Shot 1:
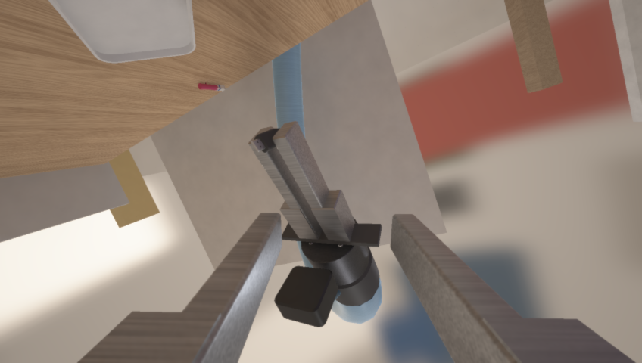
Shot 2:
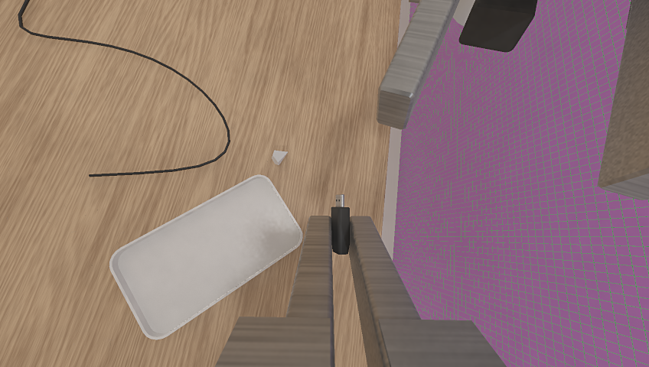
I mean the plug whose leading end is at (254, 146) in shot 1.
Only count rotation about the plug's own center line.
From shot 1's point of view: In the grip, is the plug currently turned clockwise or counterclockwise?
counterclockwise

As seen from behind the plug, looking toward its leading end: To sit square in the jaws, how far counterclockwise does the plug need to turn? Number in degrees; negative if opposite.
21

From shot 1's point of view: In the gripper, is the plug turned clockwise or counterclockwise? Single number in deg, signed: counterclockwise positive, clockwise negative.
21
